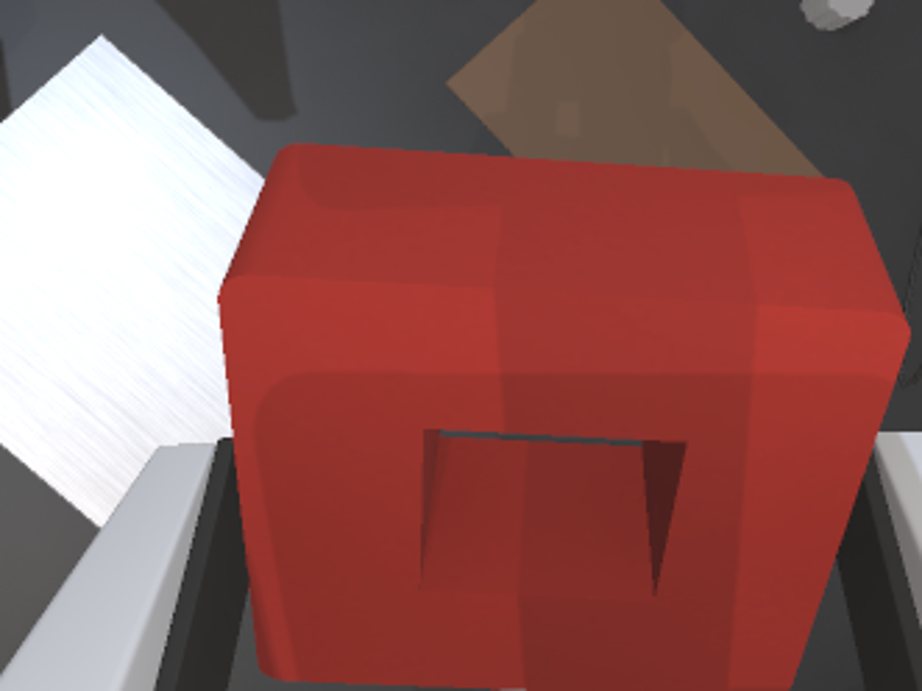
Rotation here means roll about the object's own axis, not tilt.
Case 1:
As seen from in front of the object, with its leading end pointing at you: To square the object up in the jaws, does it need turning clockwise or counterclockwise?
clockwise

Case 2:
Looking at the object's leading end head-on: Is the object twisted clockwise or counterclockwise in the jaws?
counterclockwise

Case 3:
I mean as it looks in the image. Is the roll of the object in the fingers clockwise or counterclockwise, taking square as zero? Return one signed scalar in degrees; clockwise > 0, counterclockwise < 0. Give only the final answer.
5
